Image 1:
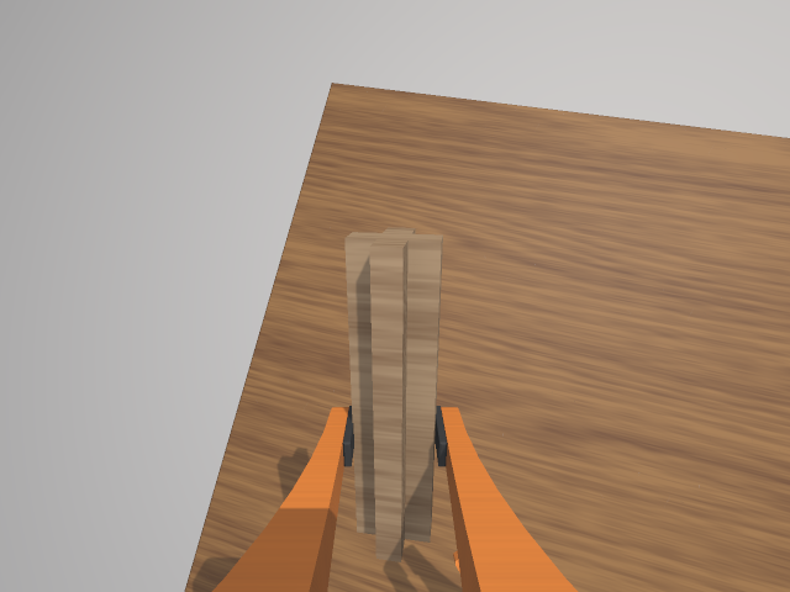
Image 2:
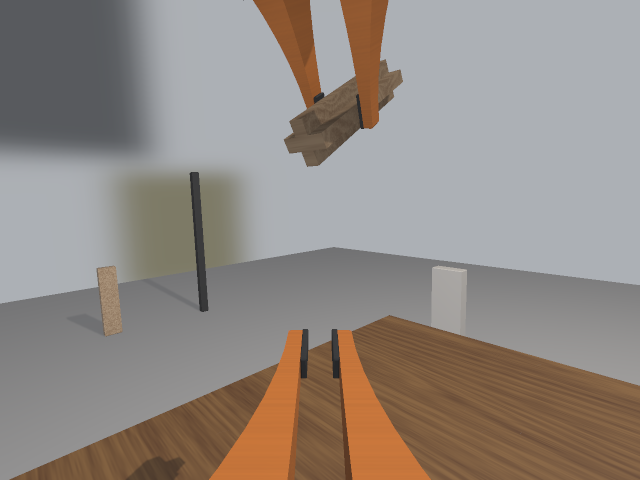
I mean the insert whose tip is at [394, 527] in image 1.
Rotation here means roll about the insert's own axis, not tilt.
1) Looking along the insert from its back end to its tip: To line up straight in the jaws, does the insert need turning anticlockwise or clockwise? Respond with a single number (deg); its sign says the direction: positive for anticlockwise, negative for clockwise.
9
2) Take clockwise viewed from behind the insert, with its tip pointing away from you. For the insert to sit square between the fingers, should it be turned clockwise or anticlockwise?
anticlockwise
